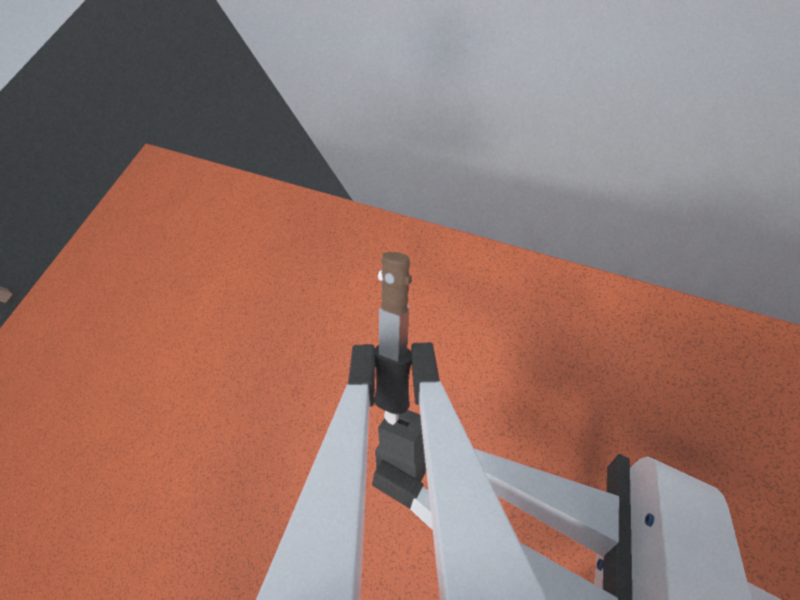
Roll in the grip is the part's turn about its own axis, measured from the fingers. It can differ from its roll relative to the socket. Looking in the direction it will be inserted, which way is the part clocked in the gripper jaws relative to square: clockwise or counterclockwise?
Clockwise

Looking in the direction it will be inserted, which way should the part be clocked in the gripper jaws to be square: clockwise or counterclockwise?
Counterclockwise

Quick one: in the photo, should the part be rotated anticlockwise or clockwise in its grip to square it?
It should be rotated anticlockwise in its grip.

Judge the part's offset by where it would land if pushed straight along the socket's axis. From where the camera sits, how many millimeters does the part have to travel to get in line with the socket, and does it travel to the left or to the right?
5.4 mm, to the right

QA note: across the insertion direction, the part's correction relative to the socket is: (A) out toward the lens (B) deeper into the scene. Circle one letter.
B

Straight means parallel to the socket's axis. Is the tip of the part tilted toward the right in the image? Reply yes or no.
no

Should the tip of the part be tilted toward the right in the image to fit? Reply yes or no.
yes

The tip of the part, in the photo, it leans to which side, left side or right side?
left
